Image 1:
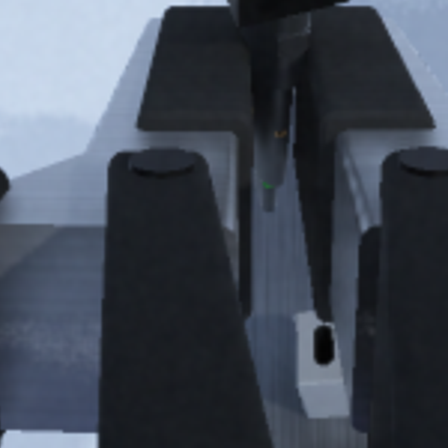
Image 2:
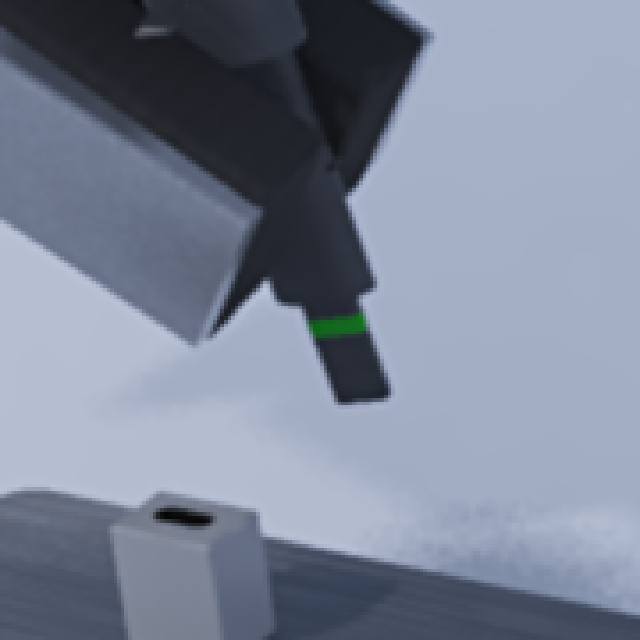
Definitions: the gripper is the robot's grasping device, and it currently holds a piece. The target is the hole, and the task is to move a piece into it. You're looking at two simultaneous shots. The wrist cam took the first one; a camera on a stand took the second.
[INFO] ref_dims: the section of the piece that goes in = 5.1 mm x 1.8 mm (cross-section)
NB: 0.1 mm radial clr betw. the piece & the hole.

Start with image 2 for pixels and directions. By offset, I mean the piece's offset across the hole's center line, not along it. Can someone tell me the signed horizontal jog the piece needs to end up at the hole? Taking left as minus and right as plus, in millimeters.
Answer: -16.1 mm
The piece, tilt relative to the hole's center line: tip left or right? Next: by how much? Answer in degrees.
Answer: 11° right
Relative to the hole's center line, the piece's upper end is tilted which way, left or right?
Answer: left
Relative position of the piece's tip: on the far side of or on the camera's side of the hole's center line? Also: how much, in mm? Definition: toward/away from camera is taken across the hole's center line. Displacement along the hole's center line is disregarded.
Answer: 5.6 mm to the camera's side
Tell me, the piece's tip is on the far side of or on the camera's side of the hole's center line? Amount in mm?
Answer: 5.6 mm to the camera's side
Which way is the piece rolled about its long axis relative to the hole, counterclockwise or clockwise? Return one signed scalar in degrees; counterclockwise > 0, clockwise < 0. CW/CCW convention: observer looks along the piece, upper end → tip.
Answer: 17
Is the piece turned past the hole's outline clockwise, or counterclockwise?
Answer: counterclockwise
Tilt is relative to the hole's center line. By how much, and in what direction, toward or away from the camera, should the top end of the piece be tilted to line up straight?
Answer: 4° away from the camera
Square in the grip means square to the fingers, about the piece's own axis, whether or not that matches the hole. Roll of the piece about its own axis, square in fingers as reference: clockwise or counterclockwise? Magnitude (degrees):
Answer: 17° counterclockwise
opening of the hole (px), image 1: (323, 345)
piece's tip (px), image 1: (264, 196)
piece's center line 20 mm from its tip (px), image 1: (268, 112)
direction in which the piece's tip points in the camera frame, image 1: [0.00, 0.57, 0.82]
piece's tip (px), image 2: (364, 397)
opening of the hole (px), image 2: (183, 517)
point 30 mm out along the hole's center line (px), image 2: (131, 189)
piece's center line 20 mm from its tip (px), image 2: (288, 191)
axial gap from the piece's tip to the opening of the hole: 11.3 mm
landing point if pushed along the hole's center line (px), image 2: (381, 519)
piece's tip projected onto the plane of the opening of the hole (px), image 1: (277, 241)
